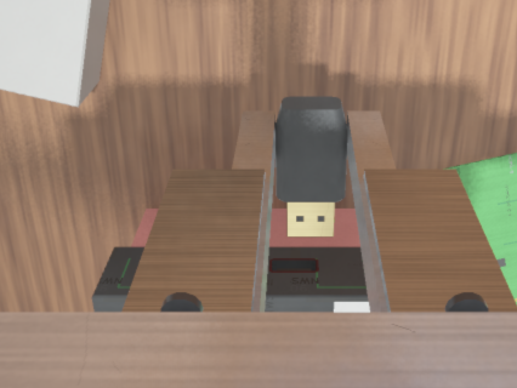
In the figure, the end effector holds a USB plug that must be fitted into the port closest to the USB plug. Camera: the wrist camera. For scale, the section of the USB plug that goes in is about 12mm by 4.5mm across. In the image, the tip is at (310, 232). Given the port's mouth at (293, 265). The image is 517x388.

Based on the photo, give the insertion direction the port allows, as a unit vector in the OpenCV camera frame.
[0.00, 0.90, 0.43]
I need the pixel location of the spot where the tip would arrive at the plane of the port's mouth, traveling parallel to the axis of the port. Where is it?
(309, 274)
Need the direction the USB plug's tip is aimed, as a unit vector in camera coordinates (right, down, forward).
[0.00, 0.91, 0.42]
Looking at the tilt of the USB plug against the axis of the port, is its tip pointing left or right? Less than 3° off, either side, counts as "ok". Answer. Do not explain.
ok
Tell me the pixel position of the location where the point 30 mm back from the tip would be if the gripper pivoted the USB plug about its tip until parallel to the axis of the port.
(311, 128)
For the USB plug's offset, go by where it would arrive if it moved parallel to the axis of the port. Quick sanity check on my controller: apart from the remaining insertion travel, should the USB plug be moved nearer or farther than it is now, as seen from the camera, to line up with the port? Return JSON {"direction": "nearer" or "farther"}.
{"direction": "farther"}
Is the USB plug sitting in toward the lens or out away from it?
in
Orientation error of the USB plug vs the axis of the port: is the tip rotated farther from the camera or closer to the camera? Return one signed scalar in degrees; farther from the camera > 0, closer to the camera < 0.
0
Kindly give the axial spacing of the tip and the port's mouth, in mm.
13.6 mm
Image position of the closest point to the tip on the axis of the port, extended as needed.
(293, 224)
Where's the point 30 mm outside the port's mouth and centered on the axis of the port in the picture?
(293, 170)
